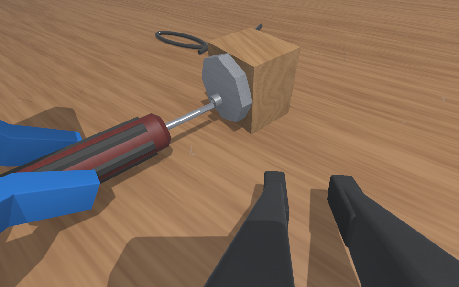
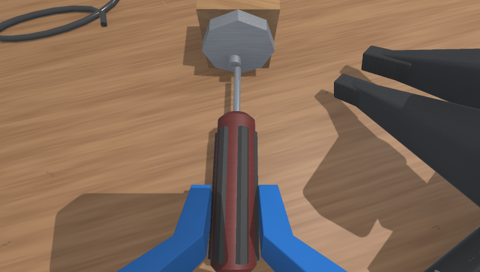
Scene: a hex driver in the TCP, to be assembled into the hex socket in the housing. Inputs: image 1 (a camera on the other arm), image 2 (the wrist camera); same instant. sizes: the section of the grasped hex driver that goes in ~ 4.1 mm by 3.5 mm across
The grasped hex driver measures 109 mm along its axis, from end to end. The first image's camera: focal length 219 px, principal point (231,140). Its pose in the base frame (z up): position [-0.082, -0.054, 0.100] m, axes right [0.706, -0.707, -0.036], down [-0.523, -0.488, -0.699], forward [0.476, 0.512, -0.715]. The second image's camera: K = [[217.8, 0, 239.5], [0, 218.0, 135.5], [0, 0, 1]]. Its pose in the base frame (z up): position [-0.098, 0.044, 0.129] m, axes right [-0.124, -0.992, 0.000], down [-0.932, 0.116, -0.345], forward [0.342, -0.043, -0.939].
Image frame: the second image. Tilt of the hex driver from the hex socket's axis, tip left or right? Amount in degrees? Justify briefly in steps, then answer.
Tip at (237,68)
50 mm back along its center line: (235,145)
If it were straight, that would be at (236,145)
The difference has a component of 0.7 px left
At about 1.86 px/mm, that's 0.7 / 1.86 = 0.4 mm
Its tail end leans asin(0.4 / 50) = 0° that way
Answer: 0°
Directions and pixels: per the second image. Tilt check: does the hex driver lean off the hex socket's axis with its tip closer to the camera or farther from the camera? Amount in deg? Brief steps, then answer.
If it were straight, the hex driver would be seen about 53° from end-on
It's seen about 53° from end-on
Its tail end leans 53 - 53 = 0°
Answer: 0°
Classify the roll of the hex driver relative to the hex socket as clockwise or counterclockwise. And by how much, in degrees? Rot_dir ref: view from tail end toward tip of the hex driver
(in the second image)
Hard to tell from this view: probably between 25° clockwise and 20° counterclockwise. I'd look again from closer, or from another side.
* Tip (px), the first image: (213,105)
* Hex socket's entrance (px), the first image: (212,102)
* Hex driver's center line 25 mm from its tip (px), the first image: (177,122)
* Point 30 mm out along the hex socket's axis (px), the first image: (169,122)
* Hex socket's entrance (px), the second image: (234,65)
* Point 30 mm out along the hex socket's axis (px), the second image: (233,109)
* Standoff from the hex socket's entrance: 1.0 mm
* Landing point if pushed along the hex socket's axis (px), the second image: (237,66)
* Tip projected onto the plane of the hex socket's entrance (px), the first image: (214,104)
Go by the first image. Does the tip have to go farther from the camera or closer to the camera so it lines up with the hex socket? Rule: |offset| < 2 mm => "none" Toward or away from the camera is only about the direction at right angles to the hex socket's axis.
none
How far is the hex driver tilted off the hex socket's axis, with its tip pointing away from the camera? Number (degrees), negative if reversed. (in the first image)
0
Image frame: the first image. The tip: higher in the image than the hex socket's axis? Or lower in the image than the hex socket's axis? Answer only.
Lower
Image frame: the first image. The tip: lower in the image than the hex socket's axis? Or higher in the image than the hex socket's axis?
Lower
